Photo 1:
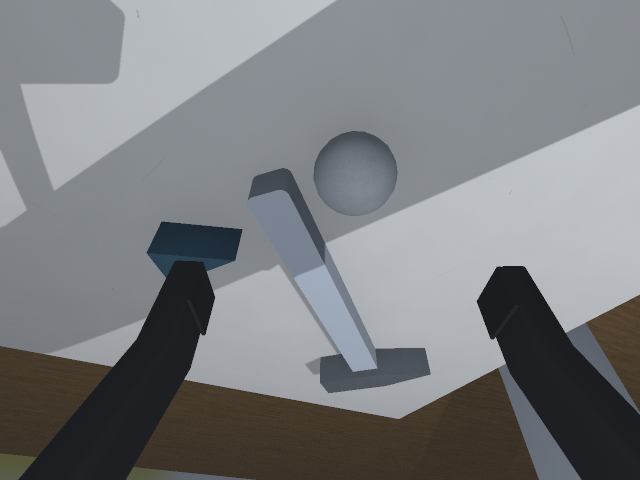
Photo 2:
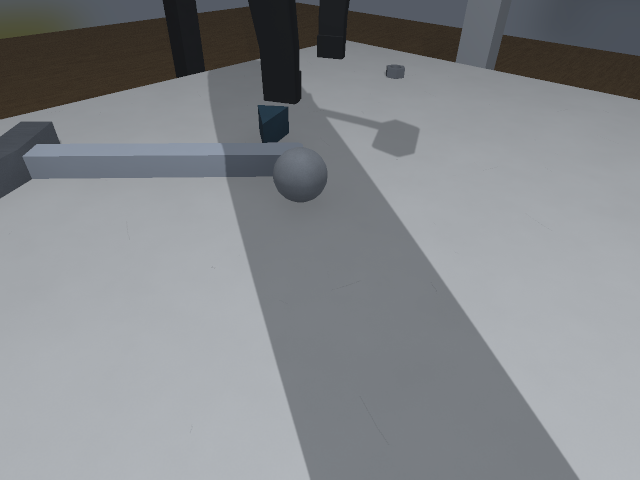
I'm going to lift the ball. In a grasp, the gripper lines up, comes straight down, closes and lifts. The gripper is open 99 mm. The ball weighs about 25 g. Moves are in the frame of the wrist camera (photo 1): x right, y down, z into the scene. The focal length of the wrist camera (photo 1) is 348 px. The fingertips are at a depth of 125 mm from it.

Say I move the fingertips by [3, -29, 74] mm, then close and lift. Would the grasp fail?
Yes.

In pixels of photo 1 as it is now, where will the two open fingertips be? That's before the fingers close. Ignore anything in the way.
[256, 214] and [429, 217]

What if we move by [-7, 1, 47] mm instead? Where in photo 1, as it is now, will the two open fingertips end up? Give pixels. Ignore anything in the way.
[225, 271] and [425, 274]

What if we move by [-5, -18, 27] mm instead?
[218, 231] and [444, 235]

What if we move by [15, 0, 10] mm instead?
[256, 277] and [511, 281]

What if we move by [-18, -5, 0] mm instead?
[159, 265] and [435, 269]
